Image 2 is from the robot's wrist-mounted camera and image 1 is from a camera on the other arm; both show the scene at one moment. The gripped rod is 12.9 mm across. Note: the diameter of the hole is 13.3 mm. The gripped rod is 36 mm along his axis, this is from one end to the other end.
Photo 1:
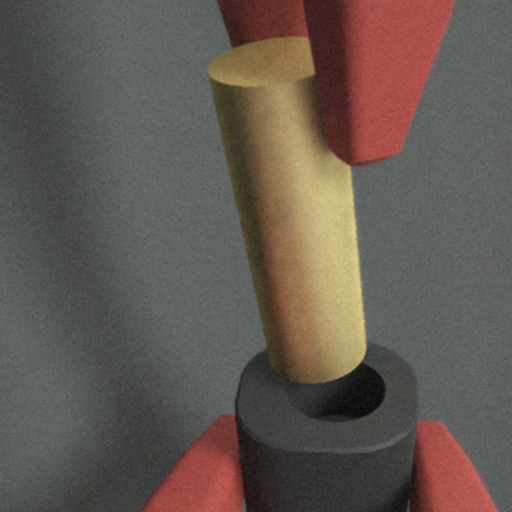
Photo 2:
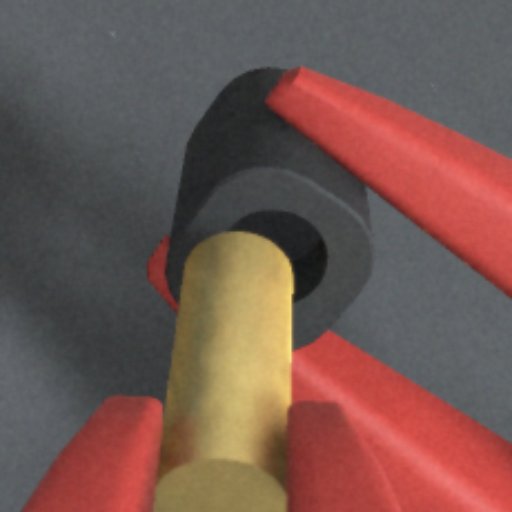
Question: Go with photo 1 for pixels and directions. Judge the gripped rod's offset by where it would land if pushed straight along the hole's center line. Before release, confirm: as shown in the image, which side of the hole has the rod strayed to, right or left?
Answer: Left
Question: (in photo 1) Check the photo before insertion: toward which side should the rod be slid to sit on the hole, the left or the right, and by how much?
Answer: The right, 2 mm
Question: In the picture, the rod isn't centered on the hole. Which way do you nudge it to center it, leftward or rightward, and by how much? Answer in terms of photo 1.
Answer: Rightward, 2 mm
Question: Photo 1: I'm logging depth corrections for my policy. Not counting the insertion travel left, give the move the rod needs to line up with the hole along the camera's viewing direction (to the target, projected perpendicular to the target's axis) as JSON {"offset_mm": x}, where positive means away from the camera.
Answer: {"offset_mm": -3}
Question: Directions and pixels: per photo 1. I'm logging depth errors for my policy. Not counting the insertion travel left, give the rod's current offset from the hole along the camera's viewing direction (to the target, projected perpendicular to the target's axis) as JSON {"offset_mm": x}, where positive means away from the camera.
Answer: {"offset_mm": 3}
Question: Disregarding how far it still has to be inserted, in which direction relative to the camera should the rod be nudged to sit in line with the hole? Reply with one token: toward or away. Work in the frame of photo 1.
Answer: toward
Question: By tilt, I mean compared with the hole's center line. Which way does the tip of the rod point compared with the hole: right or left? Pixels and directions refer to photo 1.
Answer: Right
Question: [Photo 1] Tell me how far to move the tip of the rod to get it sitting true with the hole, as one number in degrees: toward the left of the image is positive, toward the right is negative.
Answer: 6°
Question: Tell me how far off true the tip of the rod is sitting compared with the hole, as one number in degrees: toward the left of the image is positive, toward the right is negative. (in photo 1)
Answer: -6°
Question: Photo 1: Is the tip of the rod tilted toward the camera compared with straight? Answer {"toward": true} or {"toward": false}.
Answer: {"toward": false}
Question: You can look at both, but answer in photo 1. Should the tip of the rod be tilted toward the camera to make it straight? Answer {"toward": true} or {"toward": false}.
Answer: {"toward": true}
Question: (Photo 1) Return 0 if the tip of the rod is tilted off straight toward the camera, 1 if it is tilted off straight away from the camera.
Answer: 1
